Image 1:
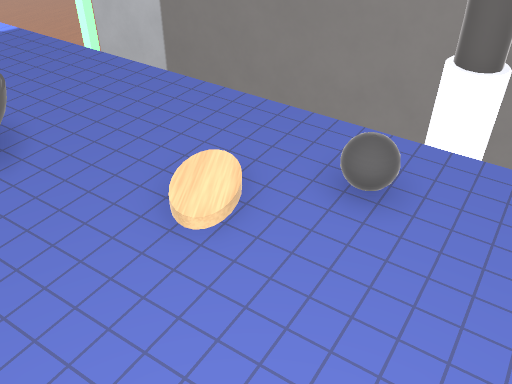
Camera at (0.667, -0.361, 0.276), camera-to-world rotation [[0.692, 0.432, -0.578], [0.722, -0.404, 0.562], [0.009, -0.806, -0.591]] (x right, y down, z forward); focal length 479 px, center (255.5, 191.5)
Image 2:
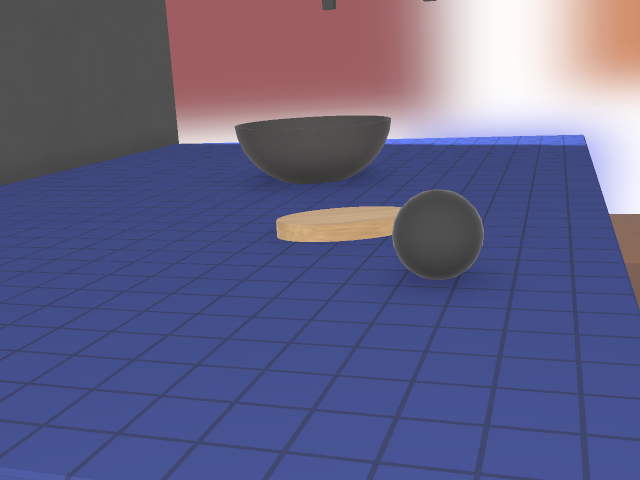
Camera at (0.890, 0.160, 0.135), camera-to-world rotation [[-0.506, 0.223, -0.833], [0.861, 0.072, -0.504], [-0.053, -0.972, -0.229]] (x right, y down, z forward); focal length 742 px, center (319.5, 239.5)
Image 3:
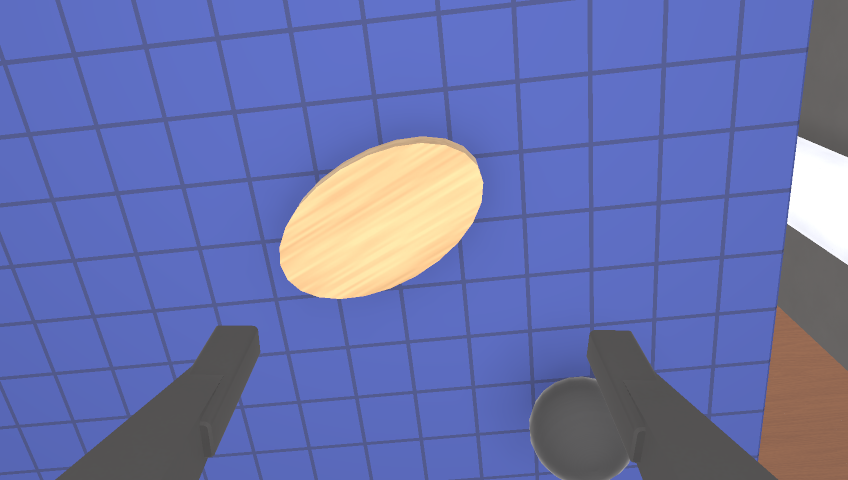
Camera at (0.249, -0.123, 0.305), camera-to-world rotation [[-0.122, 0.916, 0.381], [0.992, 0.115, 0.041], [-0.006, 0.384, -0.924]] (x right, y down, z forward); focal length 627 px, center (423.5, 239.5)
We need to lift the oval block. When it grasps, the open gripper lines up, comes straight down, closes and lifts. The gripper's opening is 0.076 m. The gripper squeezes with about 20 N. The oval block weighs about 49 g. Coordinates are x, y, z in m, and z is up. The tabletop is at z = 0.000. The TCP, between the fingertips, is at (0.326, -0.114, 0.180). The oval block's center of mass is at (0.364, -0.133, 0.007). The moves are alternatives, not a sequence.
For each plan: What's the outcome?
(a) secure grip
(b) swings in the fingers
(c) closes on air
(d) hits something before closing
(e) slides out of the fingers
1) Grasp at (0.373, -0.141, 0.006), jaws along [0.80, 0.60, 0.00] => a
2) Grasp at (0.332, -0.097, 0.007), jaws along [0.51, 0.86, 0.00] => e
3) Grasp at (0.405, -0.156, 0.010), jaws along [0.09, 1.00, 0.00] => e
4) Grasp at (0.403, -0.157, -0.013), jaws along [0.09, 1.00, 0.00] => d
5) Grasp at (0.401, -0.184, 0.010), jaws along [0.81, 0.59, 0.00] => c
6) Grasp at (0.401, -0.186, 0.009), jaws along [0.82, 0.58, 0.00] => c
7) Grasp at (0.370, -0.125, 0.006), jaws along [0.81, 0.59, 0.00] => d
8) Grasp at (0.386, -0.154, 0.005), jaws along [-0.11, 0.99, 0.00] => d
